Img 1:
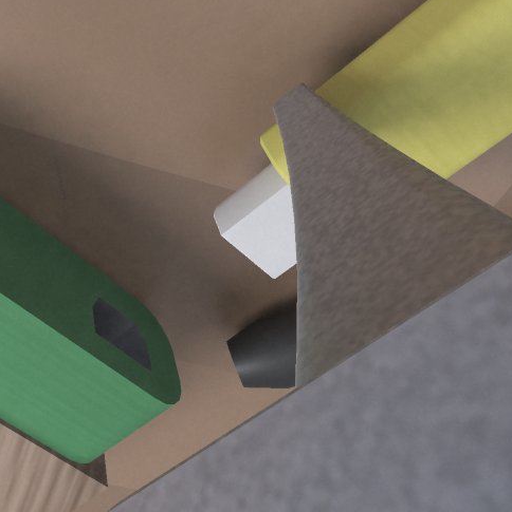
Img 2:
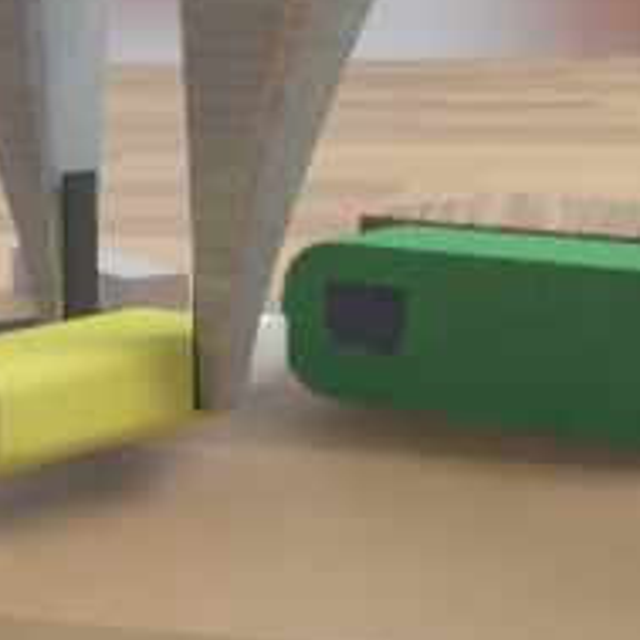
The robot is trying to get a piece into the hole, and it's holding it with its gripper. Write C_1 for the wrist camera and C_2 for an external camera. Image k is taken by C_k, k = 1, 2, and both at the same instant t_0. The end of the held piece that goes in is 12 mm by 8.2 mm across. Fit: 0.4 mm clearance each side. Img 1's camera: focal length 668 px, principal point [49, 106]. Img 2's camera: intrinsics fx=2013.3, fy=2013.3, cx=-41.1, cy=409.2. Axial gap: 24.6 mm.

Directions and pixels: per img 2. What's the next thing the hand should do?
It's lined up and straight, so push it straight in.
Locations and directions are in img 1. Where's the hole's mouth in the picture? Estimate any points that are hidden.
[121, 330]
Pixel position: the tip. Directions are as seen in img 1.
[239, 239]
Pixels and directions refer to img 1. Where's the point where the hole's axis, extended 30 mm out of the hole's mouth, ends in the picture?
[268, 218]
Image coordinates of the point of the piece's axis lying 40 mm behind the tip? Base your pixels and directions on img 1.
[480, 58]
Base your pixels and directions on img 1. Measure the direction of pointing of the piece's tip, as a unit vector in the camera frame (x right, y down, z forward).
[-0.68, 0.65, 0.33]
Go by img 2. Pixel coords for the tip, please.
[248, 345]
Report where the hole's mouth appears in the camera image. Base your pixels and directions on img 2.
[365, 317]
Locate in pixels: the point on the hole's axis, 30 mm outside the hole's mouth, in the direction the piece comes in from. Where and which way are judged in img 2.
[220, 351]
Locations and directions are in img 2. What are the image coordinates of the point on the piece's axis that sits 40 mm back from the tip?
[22, 396]
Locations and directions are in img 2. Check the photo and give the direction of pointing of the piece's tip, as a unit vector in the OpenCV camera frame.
[0.72, -0.16, 0.67]
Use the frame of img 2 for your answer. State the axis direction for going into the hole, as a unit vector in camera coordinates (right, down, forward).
[0.73, -0.17, 0.67]
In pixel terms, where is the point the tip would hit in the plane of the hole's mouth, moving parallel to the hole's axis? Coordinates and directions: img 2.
[365, 317]
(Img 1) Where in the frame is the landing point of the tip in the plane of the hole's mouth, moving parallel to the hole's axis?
[120, 330]
